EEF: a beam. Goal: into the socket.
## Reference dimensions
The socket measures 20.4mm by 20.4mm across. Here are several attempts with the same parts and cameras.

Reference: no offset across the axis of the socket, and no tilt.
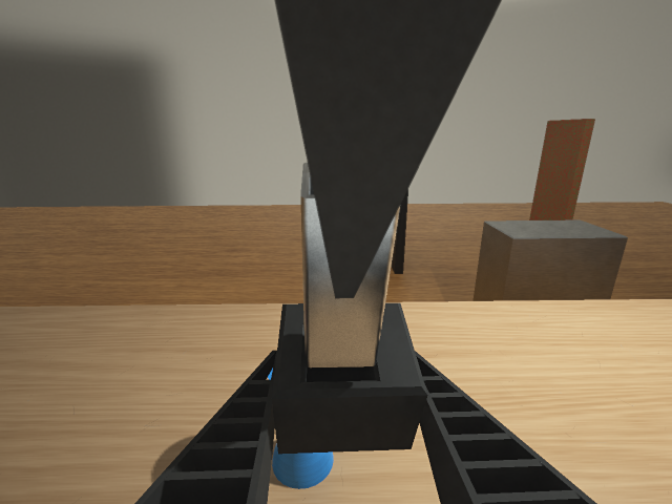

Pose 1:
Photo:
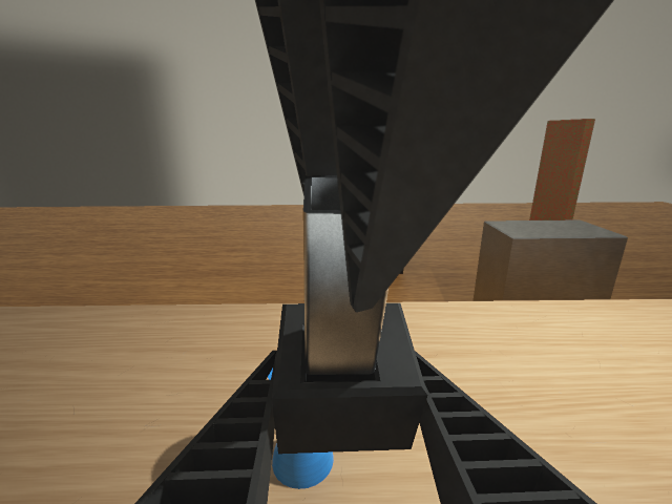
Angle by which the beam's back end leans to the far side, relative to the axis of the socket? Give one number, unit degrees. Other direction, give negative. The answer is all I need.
0
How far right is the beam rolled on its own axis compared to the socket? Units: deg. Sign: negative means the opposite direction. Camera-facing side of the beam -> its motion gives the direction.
0
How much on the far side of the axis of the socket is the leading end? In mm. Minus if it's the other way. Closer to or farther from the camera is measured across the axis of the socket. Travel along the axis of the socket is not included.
0
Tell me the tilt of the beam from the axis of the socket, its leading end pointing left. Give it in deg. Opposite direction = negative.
+1
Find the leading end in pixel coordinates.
(338, 346)
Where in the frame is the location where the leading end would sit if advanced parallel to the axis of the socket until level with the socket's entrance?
(338, 350)
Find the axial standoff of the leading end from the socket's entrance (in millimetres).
2 mm

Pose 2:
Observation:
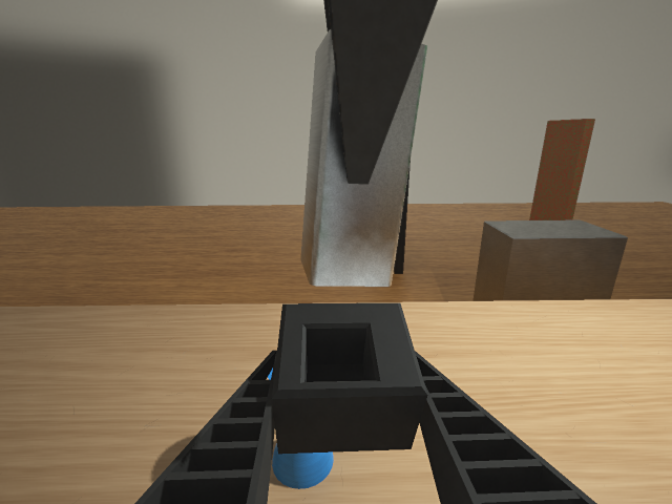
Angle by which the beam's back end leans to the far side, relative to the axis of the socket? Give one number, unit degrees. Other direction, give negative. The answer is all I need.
+18
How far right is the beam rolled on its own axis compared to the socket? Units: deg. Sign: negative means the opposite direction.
+8
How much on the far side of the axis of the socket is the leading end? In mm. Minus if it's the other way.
0
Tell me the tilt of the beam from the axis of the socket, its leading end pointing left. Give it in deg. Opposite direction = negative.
+3
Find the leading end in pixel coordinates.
(342, 271)
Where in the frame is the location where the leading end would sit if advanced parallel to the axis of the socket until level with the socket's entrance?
(338, 350)
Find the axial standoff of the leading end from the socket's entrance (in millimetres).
31 mm
